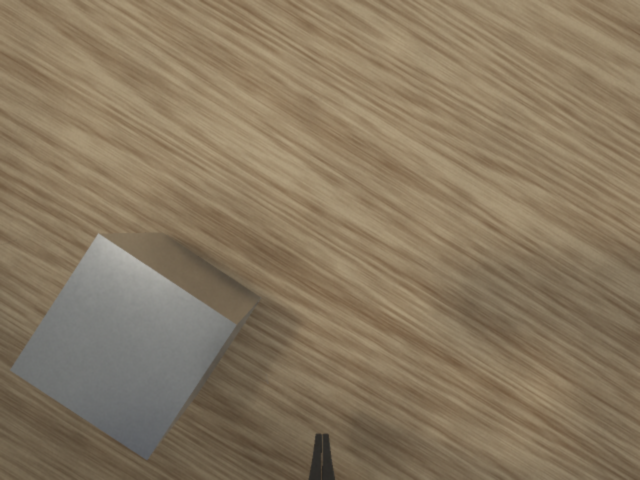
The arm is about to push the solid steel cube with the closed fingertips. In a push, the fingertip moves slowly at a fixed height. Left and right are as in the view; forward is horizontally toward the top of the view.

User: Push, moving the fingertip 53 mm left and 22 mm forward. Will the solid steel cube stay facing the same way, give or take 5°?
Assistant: No.

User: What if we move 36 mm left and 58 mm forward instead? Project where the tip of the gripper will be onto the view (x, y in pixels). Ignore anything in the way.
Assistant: (217, 288)

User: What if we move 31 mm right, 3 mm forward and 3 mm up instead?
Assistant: (414, 451)
